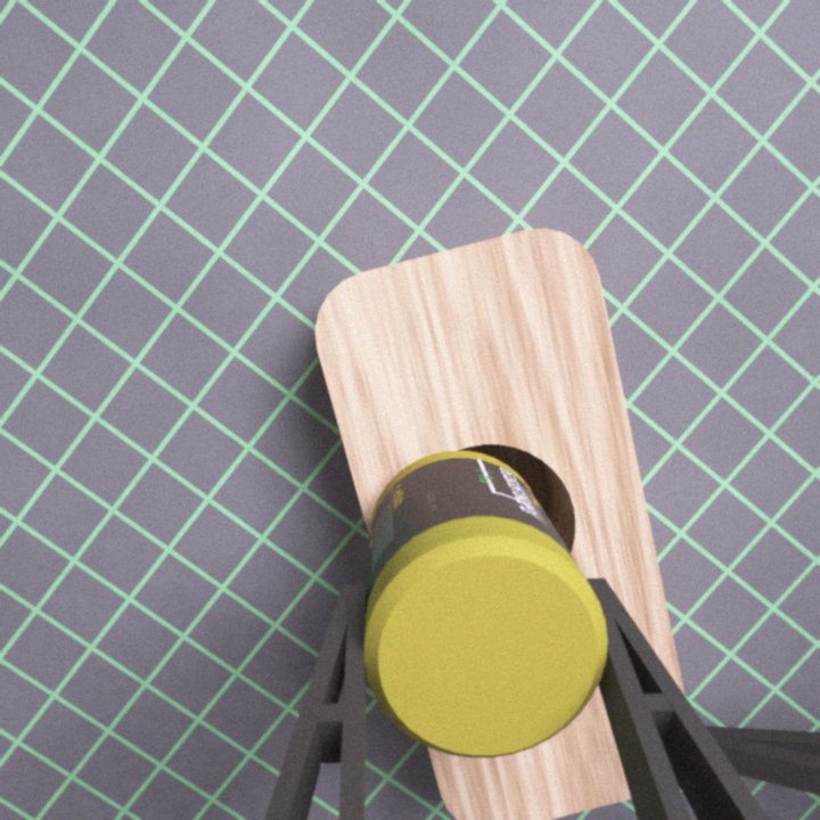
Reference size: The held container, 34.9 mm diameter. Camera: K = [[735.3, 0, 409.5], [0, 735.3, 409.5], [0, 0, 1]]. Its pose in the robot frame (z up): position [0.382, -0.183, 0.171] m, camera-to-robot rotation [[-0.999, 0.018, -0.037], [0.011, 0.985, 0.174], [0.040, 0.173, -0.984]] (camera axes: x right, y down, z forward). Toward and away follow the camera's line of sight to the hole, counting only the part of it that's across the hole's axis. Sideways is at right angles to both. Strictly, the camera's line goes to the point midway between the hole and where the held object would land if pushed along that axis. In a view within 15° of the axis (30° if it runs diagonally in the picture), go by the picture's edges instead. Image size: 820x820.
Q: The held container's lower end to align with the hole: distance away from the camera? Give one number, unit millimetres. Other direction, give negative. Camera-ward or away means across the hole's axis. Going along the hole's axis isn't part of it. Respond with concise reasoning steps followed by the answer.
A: Leading end at [454, 530], hole at [488, 530]
Gap along the axis ≈ 0.7 mm
Pushed straight in, it lands at [454, 528]
Its miss has a component of 12.7 px nearer to the camera
Scale that way ≈ 4.62 px/mm
Offset = 12.7 / 4.62 = 2.7 mm
So: 2.7

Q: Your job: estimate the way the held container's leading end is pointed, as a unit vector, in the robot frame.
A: [0.00, -0.04, -1.00]

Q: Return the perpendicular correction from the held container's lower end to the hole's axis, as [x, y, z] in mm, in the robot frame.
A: [-7.0, 0.4, 0.0]

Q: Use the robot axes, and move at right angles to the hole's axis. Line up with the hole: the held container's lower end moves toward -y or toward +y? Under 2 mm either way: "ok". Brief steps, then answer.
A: Move to the right ≈ 6.5 mm, along [-0.94, -0.33, 0.00]
Move further from the camera ≈ 2.7 mm, along [-0.33, 0.94, 0.00]
y: 6.5 × -0.33 + 2.7 × 0.94 = 0.4 mm
So: ok

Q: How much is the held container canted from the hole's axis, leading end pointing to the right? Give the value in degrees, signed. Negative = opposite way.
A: 1

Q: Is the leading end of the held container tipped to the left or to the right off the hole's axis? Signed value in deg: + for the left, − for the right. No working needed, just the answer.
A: -1

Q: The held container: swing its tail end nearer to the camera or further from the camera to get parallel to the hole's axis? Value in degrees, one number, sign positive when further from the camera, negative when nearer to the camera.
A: -2

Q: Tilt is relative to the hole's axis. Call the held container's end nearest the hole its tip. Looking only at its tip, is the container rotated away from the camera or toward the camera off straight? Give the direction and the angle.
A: Toward the camera, 2°

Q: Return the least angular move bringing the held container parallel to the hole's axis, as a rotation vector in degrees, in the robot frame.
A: [2, 0, 0]

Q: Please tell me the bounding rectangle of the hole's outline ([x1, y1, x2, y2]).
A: [401, 444, 575, 611]

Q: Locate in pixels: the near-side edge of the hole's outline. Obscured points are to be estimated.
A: [459, 449]

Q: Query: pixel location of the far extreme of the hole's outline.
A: [516, 607]

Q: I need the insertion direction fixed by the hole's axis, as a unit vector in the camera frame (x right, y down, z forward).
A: [-0.04, -0.17, 0.98]

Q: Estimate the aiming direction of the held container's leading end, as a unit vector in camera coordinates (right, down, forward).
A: [-0.04, -0.21, 0.98]

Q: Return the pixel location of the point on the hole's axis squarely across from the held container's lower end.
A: [489, 531]
